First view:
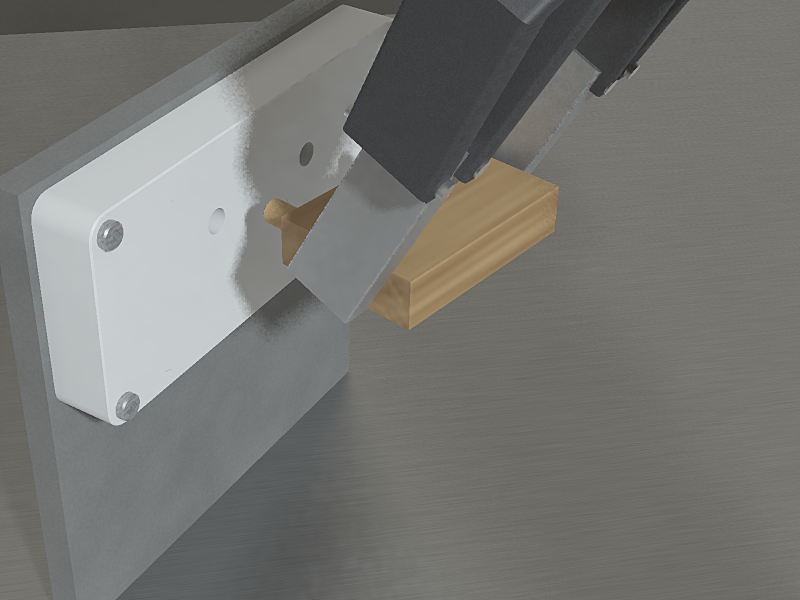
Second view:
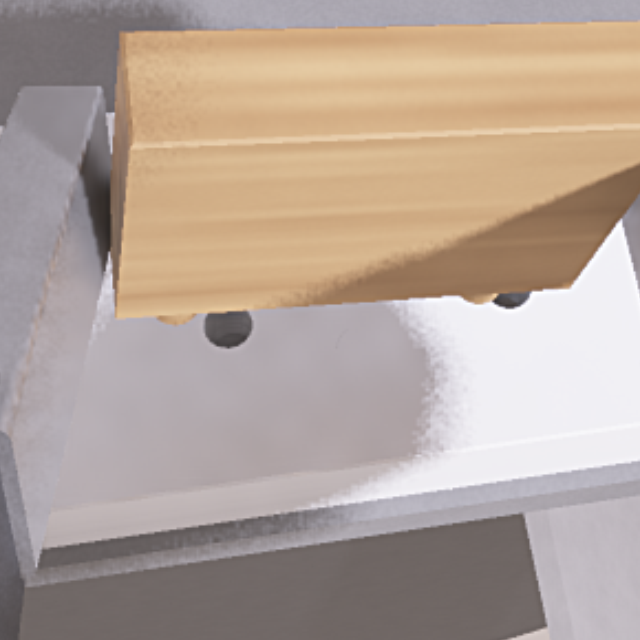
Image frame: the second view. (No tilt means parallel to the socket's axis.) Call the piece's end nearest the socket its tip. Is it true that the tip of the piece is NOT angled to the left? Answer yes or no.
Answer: no
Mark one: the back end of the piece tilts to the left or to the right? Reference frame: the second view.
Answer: right
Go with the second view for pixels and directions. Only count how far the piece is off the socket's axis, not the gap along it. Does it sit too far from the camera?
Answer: No.
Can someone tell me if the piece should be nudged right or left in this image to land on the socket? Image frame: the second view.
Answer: It should be nudged right.
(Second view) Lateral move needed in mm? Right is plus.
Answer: 5 mm
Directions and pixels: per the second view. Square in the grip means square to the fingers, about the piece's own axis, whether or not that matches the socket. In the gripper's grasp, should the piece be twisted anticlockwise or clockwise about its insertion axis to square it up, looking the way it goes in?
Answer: Clockwise
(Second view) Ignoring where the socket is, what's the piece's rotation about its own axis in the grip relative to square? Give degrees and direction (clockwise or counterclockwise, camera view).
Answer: 9° counterclockwise
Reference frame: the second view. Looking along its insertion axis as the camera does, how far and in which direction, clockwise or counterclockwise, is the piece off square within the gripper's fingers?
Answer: It's 9° counterclockwise off square in the fingers.
